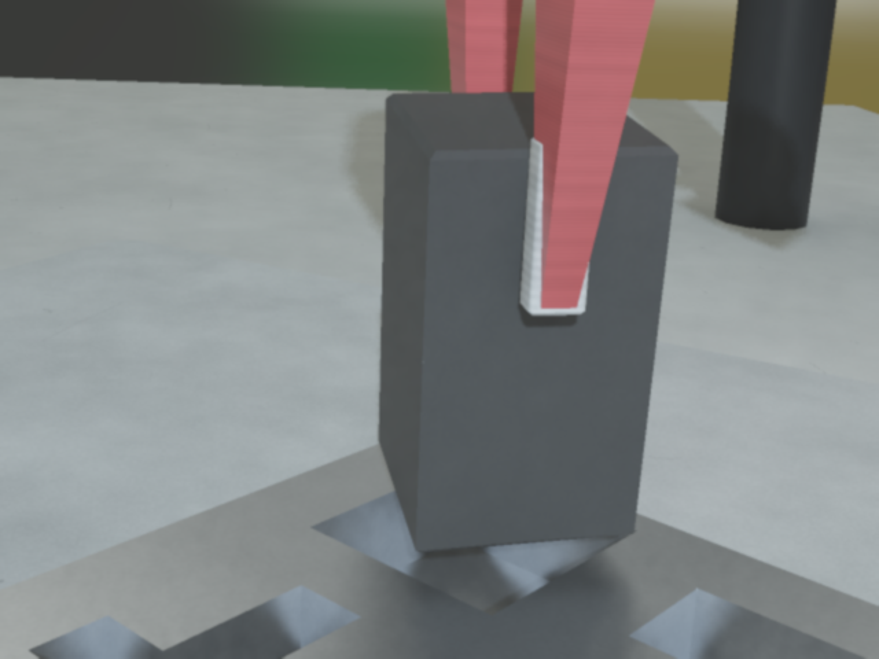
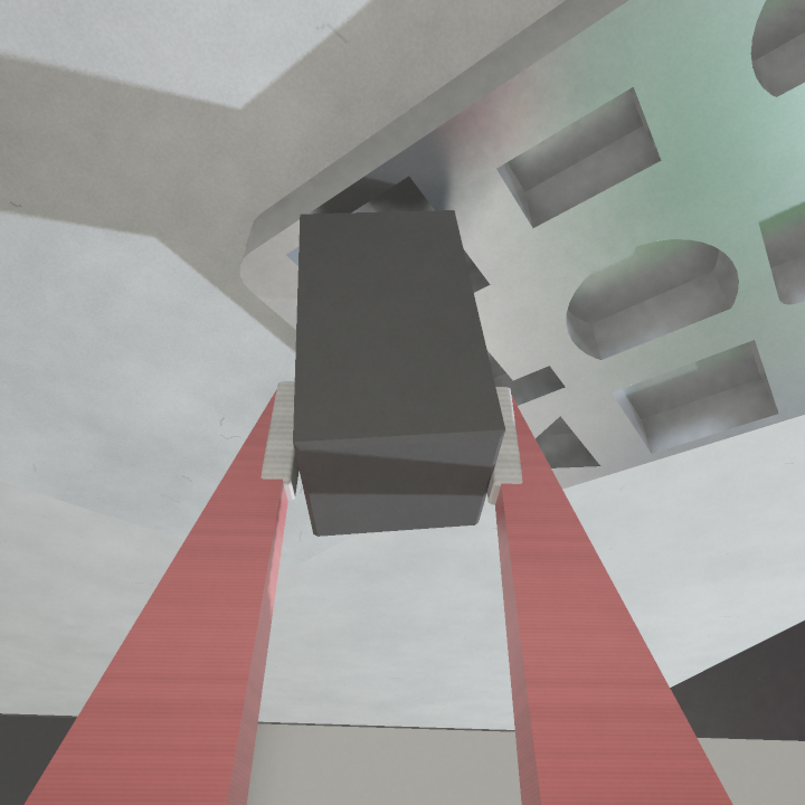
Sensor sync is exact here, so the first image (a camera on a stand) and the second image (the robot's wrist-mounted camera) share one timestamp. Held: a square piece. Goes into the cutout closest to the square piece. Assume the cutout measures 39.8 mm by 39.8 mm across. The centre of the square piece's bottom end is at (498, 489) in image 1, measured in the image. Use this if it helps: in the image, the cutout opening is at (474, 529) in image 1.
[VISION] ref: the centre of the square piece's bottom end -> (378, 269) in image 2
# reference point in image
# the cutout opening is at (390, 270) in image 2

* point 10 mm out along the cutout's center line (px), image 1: (478, 475)
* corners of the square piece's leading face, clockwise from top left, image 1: (385, 448), (564, 436), (625, 535), (420, 552)
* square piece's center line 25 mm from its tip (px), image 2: (384, 340)
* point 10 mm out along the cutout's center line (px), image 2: (389, 294)
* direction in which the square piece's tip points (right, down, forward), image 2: [-0.09, -0.79, 0.60]
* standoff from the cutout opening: 5.8 mm
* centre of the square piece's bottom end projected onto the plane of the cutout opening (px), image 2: (379, 255)
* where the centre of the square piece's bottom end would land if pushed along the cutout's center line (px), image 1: (496, 519)
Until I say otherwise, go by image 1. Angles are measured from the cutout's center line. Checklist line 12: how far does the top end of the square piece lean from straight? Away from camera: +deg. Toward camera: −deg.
-6°
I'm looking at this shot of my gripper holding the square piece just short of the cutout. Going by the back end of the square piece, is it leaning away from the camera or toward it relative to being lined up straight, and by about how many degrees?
Toward the camera, 6°
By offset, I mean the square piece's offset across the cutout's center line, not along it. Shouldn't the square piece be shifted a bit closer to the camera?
Yes
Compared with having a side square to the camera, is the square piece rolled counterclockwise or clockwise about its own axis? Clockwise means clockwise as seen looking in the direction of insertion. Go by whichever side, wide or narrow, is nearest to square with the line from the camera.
counterclockwise
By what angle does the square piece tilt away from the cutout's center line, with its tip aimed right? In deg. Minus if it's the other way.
0
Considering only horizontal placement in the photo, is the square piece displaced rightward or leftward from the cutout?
It's displaced rightward.
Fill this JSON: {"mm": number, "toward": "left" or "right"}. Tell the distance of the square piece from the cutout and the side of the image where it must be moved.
{"mm": 3.6, "toward": "left"}
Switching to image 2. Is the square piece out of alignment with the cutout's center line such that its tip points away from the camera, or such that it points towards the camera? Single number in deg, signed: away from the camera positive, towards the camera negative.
-1
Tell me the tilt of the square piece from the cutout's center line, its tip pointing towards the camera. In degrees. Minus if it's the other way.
1
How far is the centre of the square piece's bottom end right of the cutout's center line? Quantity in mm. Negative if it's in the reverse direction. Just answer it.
-3.3
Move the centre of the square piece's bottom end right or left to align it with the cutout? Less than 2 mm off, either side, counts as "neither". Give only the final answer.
right
